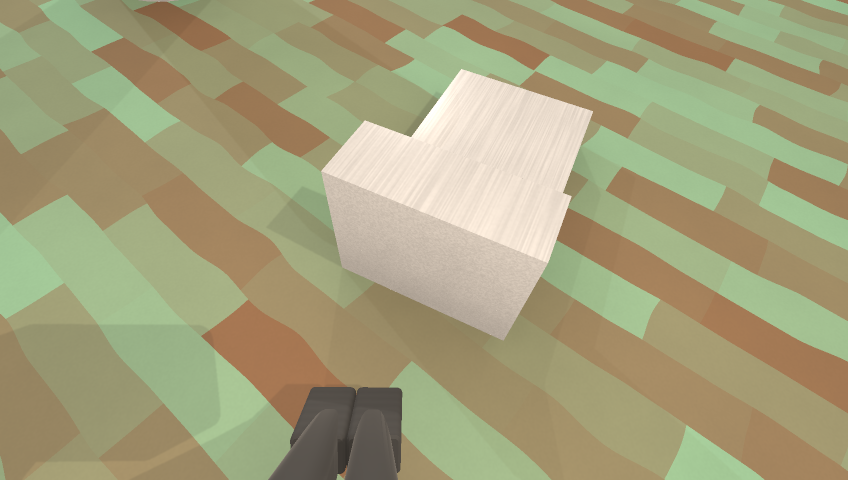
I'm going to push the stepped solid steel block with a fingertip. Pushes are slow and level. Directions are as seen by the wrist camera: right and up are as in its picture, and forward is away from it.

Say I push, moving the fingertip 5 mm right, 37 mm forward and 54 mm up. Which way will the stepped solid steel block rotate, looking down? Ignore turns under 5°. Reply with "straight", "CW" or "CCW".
CW

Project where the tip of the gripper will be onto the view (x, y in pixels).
[391, 183]

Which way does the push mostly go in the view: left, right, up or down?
up
